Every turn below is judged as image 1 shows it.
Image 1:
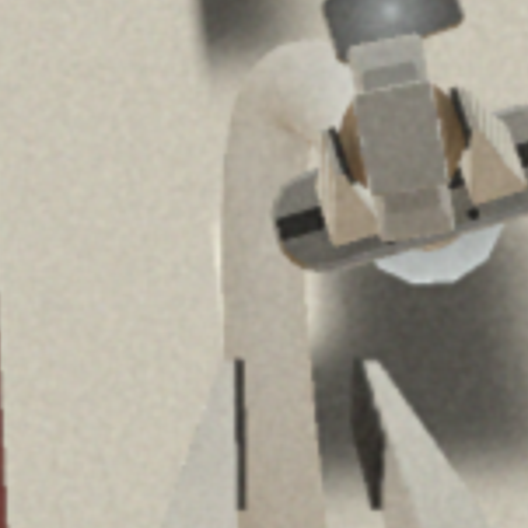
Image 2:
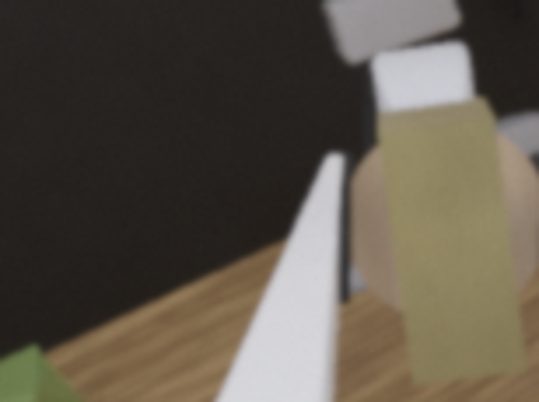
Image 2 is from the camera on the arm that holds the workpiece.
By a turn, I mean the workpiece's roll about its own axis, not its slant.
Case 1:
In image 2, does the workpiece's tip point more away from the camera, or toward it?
away

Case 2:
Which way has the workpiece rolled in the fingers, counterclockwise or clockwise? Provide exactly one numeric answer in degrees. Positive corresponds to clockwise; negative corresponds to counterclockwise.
8
